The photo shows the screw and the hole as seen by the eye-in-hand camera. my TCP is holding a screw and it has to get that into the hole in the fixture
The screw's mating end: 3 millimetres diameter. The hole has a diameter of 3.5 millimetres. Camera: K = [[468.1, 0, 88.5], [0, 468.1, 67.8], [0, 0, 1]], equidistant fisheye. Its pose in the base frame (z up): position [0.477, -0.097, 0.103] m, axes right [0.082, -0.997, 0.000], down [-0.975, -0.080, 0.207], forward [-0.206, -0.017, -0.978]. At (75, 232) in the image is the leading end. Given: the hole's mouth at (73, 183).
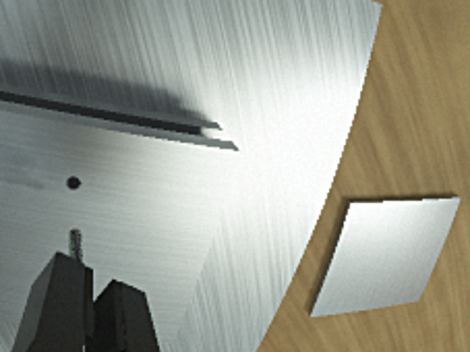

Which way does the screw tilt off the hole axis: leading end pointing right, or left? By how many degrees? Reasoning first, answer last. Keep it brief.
Leading end at (75, 232)
10 mm back along its center line: (76, 262)
If it were straight, that would be at (74, 256)
The difference has a component of 2.7 px right
At about 4.51 px/mm, that's 2.7 / 4.51 = 0.6 mm
Its rear end leans asin(0.6 / 10) = 3° that way, so its leading end points left
So: Left, 3°
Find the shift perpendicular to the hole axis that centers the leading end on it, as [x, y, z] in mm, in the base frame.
[6.8, 1.3, 0.0]
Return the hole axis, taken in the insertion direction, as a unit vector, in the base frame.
[0.00, 0.00, -1.00]
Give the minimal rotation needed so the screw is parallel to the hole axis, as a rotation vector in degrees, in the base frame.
[-4, 10, 0]
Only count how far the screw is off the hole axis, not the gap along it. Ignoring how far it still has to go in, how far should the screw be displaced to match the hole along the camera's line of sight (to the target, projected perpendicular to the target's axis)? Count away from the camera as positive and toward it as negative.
-6.8 mm
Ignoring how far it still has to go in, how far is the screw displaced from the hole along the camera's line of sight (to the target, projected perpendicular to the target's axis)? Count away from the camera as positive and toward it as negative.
+6.8 mm
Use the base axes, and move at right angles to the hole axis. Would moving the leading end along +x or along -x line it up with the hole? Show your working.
Move right ≈ -1.2 mm, along [0.02, -1.00, 0.00]
Move to the far side ≈ -6.8 mm, along [-1.00, -0.02, 0.00]
x: -1.2 × 0.02 + -6.8 × -1.0 = 6.8 mm
So: +x
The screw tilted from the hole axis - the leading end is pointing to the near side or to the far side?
Near side
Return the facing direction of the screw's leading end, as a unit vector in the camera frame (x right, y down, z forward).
[-0.05, -0.37, 0.93]
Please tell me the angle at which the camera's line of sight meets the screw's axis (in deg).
42°
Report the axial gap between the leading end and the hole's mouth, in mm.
13.4 mm
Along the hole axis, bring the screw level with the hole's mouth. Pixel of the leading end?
(76, 206)
